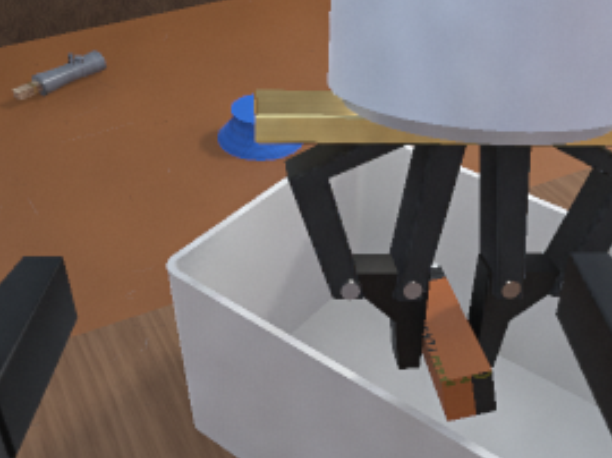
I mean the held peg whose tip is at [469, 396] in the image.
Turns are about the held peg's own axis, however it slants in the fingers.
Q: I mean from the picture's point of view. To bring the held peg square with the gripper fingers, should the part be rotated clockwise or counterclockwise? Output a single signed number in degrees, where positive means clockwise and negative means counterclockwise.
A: 14
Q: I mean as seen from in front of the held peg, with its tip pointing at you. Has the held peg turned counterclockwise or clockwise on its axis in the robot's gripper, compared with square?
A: counterclockwise
